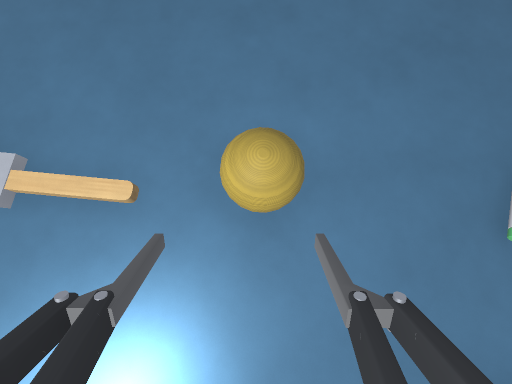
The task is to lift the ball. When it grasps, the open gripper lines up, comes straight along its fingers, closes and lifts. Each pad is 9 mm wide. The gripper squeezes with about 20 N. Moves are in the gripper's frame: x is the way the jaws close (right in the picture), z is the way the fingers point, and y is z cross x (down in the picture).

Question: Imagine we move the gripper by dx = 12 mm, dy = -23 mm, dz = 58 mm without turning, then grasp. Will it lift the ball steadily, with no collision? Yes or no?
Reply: Yes
